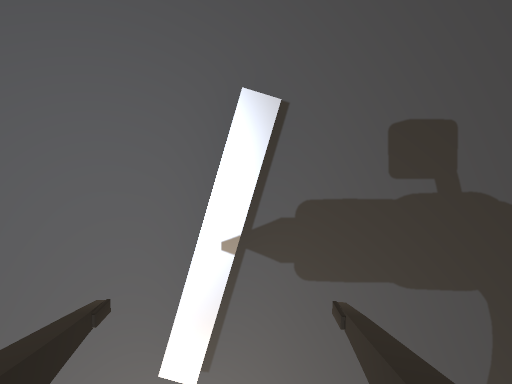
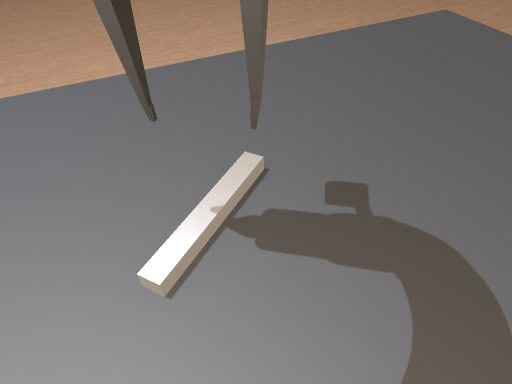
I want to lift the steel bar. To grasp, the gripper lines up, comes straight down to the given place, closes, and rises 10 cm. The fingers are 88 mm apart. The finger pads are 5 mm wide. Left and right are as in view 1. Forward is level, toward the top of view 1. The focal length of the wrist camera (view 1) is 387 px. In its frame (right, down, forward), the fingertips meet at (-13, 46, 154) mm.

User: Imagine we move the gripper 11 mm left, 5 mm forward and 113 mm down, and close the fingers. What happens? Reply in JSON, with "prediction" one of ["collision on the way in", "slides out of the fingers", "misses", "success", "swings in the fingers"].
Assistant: {"prediction": "success"}
